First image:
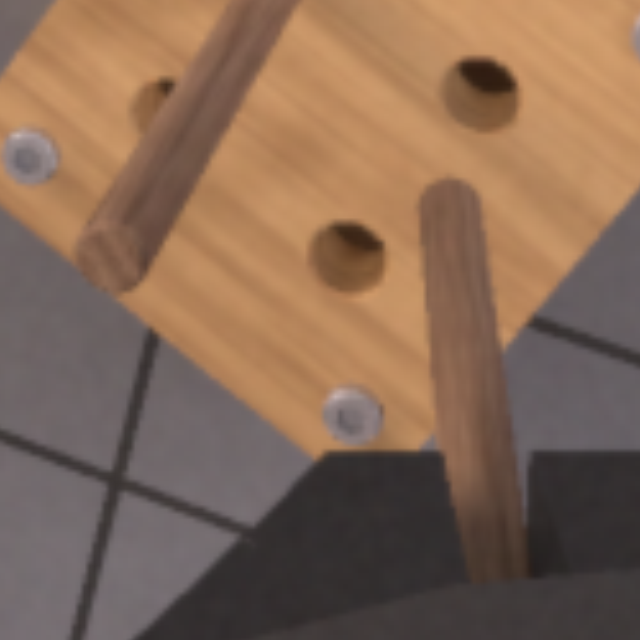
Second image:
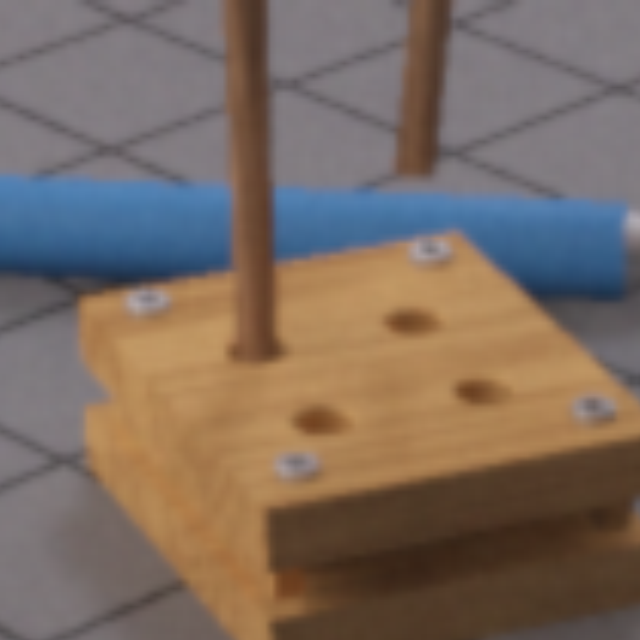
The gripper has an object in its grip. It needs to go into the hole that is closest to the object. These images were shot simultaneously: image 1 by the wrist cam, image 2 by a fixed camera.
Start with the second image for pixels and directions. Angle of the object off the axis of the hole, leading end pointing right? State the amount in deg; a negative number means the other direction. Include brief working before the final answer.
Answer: Leading end at (414, 174)
10 mm back along its center line: (424, 73)
If it were straight, that would be at (412, 78)
The difference has a component of 11.6 px right
At about 10.24 px/mm, that's 11.6 / 10.24 = 1.1 mm
Its rear end leans asin(1.1 / 10) = 6° that way, so its leading end points left
So: -6
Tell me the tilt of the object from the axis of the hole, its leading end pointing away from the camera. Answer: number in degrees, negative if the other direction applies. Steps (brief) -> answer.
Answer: If it were straight, the object would be seen about 67° from end-on
It's seen about 77° from end-on
Its rear end leans 77 - 67 = 10° farther from the camera, so its leading end points closer to the camera
So: -10
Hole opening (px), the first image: (480, 97)
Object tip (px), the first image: (449, 204)
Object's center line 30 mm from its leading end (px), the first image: (482, 508)
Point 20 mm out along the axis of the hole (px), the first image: (436, 237)
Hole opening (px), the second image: (414, 321)
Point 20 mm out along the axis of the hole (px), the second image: (412, 133)
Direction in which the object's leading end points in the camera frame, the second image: [-0.13, 0.87, 0.47]
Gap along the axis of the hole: 15.6 mm
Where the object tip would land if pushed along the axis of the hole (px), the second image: (416, 320)
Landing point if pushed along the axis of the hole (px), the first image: (482, 98)
